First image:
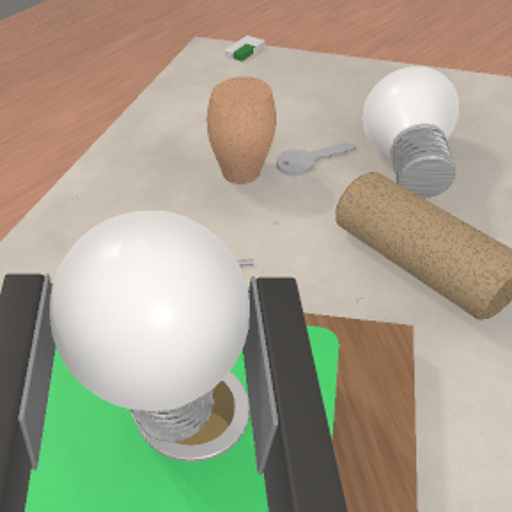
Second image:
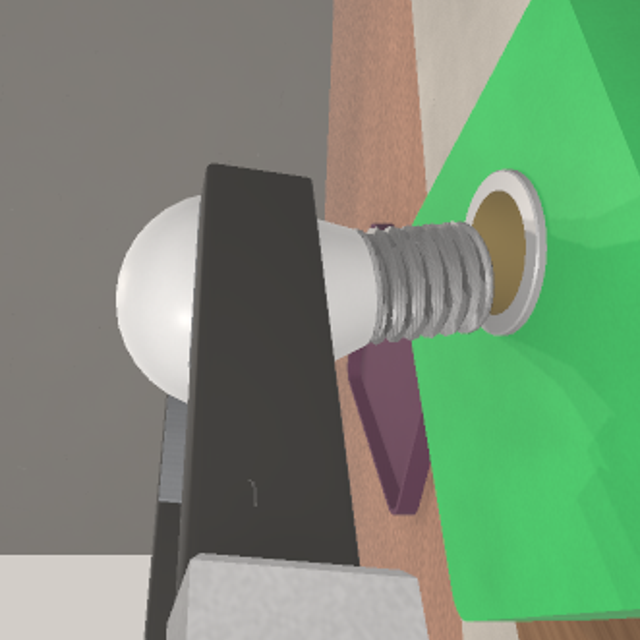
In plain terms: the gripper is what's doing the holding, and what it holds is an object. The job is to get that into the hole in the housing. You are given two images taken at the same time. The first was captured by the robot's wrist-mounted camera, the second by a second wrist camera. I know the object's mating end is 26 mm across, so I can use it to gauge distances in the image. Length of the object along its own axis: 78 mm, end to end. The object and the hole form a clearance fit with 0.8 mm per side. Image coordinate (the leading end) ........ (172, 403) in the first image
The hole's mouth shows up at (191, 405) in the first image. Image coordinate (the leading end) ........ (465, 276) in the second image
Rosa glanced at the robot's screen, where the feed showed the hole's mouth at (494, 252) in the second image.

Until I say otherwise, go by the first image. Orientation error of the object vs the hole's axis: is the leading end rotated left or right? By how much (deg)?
Right, 1 deg

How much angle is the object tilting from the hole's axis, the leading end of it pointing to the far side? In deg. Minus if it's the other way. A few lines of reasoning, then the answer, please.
Leading end at (172, 403)
50 mm back along its center line: (152, 321)
If it were straight, that would be at (153, 297)
The difference has a component of 21.5 px to the near side
At about 3.12 px/mm, that's 21.5 / 3.12 = 6.9 mm
Its rear end leans asin(6.9 / 50) = 8° that way, so its leading end points to the far side
So: 8

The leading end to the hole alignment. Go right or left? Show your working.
Leading end at (172, 403), hole at (191, 405)
Gap along the axis ≈ 5.1 mm
Pushed straight in, it lands at (173, 412)
Its miss has a component of 18.6 px left
Scale that way ≈ 3.16 px/mm
Offset = 18.6 / 3.16 = 5.9 mm
So: Right
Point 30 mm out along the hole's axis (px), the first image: (184, 350)
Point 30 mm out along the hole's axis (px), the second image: (359, 250)
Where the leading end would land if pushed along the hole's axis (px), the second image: (487, 277)
